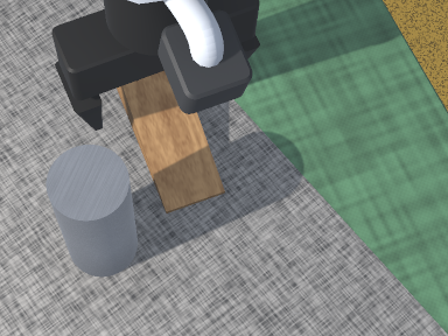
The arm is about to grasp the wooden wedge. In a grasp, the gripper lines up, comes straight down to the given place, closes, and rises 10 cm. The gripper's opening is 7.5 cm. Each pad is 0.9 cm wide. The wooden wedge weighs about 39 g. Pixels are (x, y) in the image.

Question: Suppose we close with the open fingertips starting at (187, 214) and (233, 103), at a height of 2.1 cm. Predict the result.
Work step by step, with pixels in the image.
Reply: Way in: clear.
Between the pads: nothing. They close 0.9 cm short of it.
Answer: The fingers miss it, and close on air.
